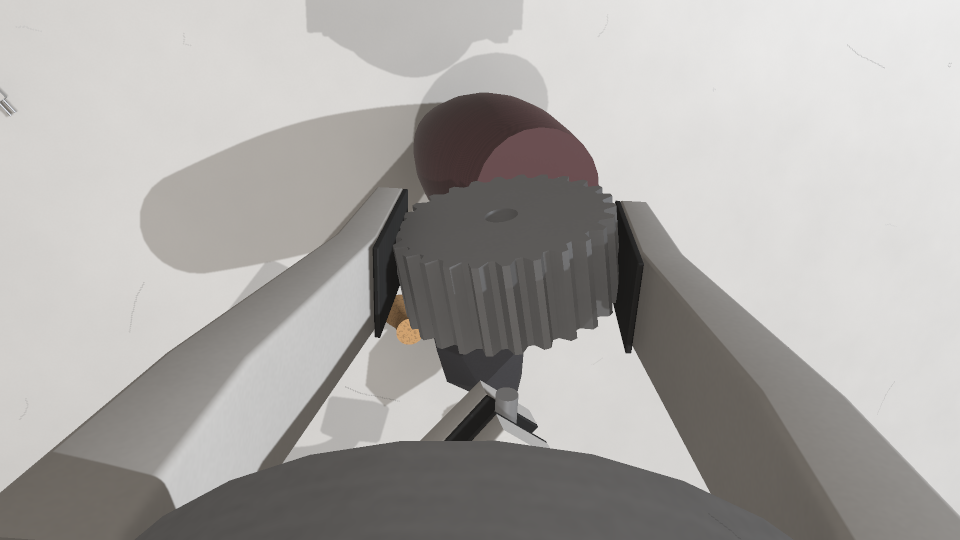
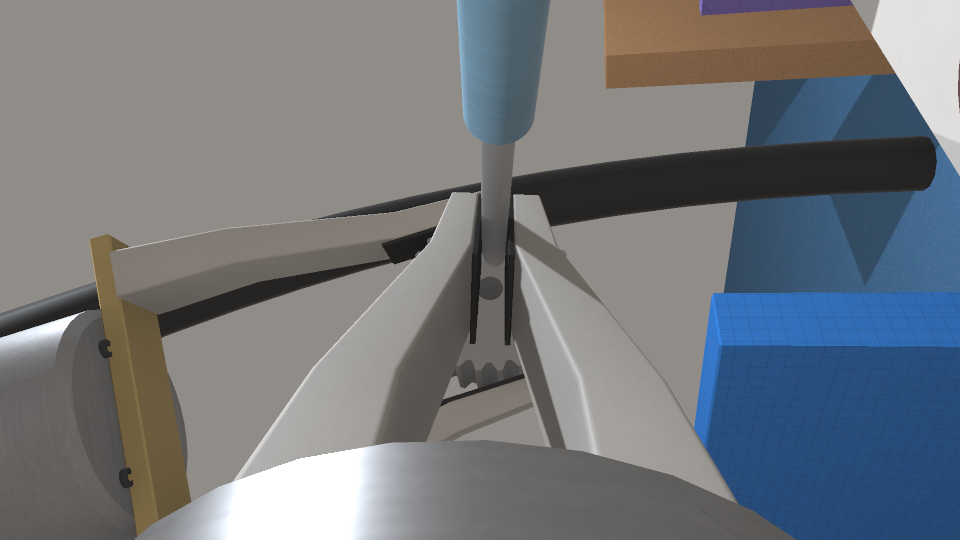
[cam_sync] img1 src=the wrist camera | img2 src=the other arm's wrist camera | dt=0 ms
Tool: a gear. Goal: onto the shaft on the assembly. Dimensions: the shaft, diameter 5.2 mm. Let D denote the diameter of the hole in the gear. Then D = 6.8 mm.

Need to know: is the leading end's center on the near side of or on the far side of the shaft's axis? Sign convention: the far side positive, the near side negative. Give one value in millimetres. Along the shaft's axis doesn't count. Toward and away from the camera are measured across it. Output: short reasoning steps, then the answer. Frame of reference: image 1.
Image 1: leading end at (512, 295), shaft at (507, 394)
Image 2: leading end at (489, 288), shaft at (493, 256)
Let g be the gap along the axis, d the offset away from image 1's camera, and s the offset to the right in image 1
s ≈ -0.2 mm
In image 1 it looks 20.6 mm out along the axis: 0.8 g + 0.6 d = 20.6
In image 2 it looks -0.6 mm across the axis (right is positive): 0.94 d - 0.35 s = -0.6
Solving: g = 26.3 mm, d = -0.7 mm
So: -0.7

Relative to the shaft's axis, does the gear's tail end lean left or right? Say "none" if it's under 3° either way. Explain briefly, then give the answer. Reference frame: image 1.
Leading end at (512, 295)
10 mm back along its center line: (506, 252)
If it were straight, that would be at (515, 252)
The difference has a component of 8.9 px left
At about 4.91 px/mm, that's 8.9 / 4.91 = 1.8 mm
Its tail end leans asin(1.8 / 10) = 10° that way, so its leading end points right
So: Left
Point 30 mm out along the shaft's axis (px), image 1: (514, 277)
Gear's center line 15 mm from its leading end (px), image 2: (492, 311)
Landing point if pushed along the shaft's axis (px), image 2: (490, 257)
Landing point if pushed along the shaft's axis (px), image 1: (506, 395)
